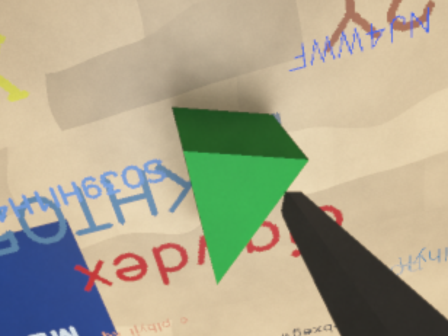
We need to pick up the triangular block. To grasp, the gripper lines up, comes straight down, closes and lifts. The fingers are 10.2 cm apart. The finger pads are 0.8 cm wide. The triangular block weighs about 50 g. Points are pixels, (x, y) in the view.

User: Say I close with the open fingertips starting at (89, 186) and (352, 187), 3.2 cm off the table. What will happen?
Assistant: It's held firmly, and lifts cleanly.
